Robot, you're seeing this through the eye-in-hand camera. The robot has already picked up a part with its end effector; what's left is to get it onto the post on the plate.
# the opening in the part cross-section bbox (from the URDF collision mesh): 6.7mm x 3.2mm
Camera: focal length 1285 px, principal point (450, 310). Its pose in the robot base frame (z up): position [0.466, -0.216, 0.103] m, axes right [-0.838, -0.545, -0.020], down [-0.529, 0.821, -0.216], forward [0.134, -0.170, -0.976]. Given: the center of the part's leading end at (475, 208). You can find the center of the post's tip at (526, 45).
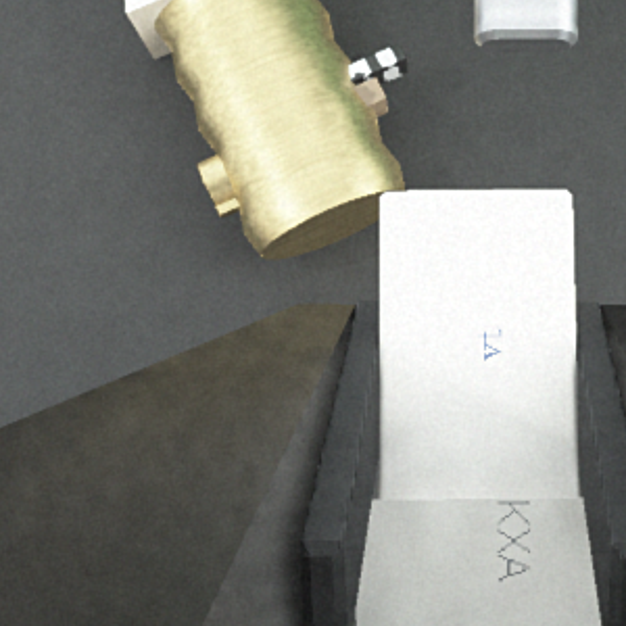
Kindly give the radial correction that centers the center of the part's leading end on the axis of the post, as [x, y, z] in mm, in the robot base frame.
[-2.6, -1.7, 0.2]

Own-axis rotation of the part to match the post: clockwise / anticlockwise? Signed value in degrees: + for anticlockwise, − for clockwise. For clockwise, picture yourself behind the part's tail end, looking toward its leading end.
0

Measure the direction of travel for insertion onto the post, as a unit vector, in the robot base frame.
[0.54, -0.84, 0.00]

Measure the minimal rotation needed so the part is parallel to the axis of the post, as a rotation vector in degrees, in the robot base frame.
[0, 0, -1]

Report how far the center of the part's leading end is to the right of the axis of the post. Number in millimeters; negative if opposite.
-3

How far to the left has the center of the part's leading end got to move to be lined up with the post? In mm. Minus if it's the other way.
-3

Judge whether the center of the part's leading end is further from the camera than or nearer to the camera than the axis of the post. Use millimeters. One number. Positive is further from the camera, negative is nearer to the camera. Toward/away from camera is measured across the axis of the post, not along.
0

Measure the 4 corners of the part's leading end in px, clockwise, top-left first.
(379, 190), (572, 187), (563, 224), (388, 226)

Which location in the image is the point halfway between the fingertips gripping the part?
(477, 344)

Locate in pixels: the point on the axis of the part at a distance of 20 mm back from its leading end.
(479, 543)

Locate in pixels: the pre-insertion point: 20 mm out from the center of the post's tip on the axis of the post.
(528, 363)

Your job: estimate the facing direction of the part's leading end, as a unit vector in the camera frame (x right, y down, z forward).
[-0.01, -0.98, 0.21]

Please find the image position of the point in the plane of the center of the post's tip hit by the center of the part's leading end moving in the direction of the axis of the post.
(476, 47)

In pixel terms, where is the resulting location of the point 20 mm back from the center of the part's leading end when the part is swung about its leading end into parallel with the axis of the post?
(475, 543)
